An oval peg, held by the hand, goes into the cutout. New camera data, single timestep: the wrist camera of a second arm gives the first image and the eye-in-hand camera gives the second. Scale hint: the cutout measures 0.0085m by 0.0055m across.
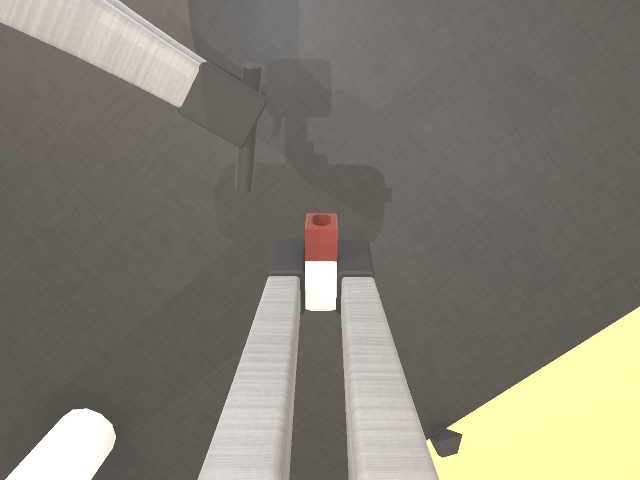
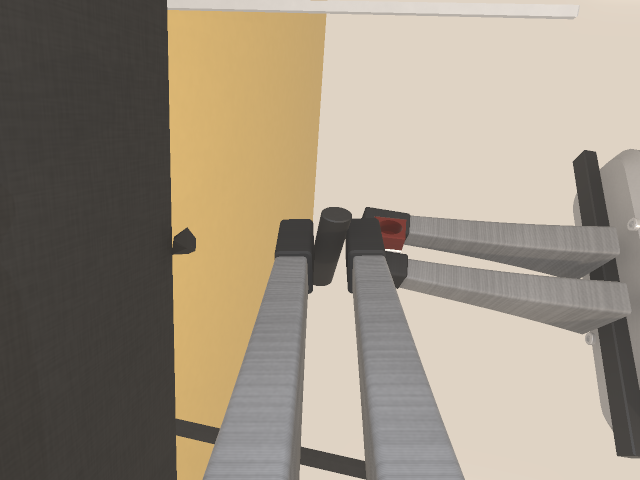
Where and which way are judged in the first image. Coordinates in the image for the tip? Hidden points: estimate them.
[243, 188]
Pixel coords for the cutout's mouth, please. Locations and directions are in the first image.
[321, 219]
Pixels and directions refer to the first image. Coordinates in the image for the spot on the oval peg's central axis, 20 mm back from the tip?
[248, 121]
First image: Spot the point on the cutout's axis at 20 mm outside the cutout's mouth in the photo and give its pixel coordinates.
[322, 139]
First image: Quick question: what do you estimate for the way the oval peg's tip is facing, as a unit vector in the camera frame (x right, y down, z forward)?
[-0.15, 0.85, 0.51]
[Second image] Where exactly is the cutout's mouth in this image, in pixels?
[389, 227]
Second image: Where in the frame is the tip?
[319, 279]
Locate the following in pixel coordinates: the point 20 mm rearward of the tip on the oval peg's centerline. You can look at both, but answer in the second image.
[328, 245]
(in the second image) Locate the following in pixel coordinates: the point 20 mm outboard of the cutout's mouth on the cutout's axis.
[397, 195]
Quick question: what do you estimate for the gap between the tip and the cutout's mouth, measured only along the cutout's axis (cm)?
0.18
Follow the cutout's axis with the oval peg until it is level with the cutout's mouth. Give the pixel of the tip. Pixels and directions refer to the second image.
[319, 281]
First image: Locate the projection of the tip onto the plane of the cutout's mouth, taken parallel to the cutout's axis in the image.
[244, 194]
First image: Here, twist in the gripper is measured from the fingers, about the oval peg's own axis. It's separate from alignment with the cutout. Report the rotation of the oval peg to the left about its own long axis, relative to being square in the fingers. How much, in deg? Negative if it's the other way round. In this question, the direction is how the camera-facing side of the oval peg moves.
-1
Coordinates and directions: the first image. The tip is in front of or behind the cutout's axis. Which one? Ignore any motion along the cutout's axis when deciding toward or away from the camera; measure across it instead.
Behind
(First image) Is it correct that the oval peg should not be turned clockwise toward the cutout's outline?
No
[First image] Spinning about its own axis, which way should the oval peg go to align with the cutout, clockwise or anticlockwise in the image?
It should go clockwise.
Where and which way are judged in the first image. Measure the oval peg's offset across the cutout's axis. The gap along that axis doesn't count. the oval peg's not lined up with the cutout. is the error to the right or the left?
to the left
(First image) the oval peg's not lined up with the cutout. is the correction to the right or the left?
to the right
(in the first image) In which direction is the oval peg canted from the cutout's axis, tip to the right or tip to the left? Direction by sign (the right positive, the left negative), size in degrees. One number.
-7
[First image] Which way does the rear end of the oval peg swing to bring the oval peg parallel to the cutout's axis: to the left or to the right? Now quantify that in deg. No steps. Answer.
7 deg left
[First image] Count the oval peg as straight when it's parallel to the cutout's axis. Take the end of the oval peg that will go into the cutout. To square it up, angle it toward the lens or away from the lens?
Toward the lens
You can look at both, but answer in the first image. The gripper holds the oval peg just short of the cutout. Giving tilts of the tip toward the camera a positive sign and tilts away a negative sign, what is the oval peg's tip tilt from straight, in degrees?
-9°
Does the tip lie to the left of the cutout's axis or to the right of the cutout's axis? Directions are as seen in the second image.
Left
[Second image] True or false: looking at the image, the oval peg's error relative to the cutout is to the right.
False
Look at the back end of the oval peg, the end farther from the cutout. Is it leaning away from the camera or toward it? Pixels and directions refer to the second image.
Away
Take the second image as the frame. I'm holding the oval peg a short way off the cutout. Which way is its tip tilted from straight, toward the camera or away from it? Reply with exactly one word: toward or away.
toward
